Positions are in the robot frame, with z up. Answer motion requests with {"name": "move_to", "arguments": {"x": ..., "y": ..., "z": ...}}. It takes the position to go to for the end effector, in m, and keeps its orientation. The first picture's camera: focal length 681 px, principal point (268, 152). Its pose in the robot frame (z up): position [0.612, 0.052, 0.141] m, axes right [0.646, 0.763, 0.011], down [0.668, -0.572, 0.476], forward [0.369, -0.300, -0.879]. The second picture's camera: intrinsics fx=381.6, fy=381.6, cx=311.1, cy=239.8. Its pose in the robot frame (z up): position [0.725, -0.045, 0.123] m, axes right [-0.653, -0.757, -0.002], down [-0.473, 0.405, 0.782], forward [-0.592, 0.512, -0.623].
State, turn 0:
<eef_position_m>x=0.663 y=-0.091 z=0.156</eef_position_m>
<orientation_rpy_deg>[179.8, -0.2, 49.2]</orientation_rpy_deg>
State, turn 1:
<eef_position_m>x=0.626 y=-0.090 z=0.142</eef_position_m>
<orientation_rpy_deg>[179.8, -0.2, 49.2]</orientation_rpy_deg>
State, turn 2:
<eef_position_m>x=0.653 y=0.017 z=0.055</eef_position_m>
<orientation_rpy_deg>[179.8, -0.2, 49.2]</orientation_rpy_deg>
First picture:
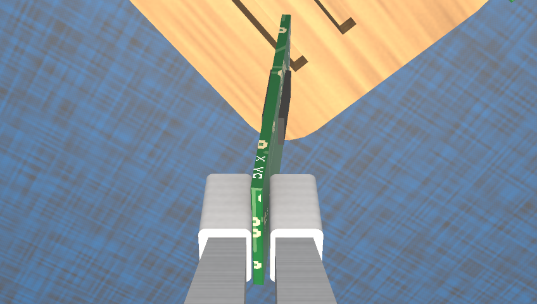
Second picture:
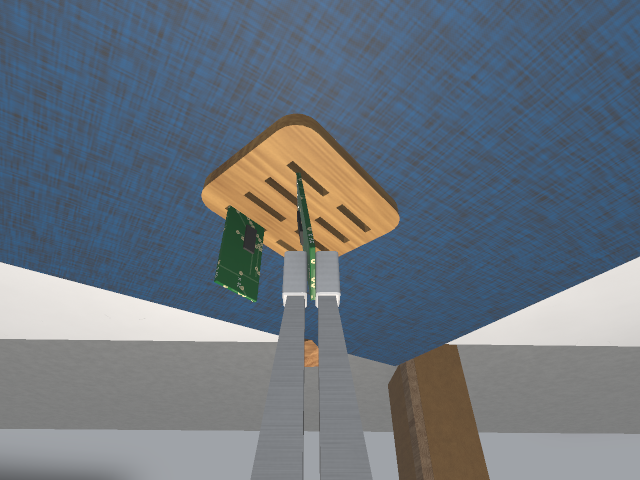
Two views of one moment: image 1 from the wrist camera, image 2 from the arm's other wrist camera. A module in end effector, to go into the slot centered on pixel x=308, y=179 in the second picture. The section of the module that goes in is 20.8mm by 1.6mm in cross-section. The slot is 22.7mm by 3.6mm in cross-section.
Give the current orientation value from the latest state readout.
[179.8, -0.2, 49.2]

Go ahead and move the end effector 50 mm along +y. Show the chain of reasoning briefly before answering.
Now at x=0.653 y=0.017 z=0.055
Move by x=0.000 y=0.050 z=0.000
x: 0.653 + 0.000 = 0.653
y: 0.017 + 0.050 = 0.067
z: 0.055 + 0.000 = 0.055
Answer: {"name": "move_to", "arguments": {"x": 0.653, "y": 0.067, "z": 0.055}}

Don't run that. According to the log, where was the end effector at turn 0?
x=0.663 y=-0.091 z=0.156
